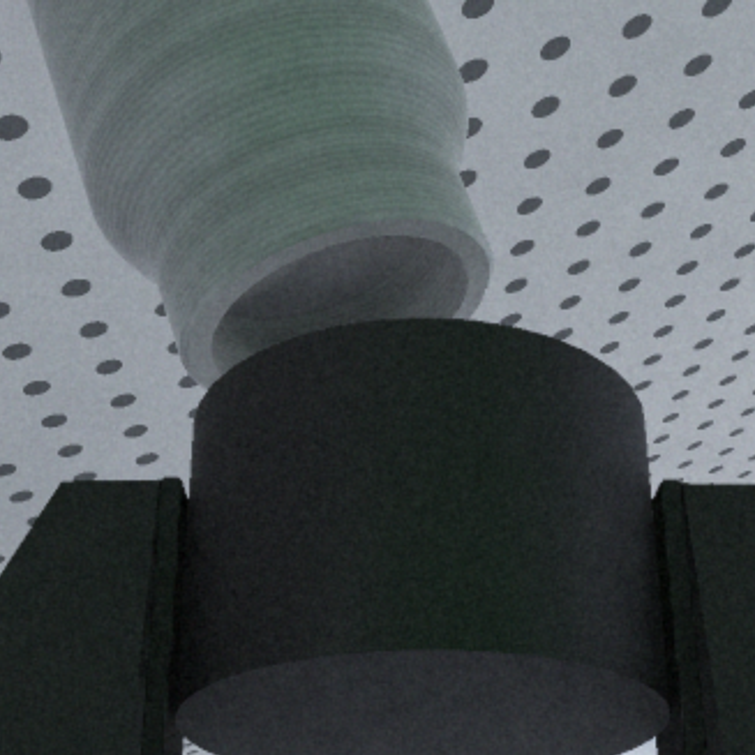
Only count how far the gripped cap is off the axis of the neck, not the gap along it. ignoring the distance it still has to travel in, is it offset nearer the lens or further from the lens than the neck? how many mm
nearer the lens, 10.6 mm

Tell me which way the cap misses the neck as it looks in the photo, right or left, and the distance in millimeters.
Right, 2.7 millimeters

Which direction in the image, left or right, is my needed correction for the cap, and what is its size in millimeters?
Left, 2.7 mm

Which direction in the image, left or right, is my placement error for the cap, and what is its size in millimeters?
Right, 2.7 mm

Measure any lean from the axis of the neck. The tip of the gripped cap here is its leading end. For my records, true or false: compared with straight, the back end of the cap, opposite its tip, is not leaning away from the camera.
True

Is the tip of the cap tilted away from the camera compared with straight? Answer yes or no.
yes

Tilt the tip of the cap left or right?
Left
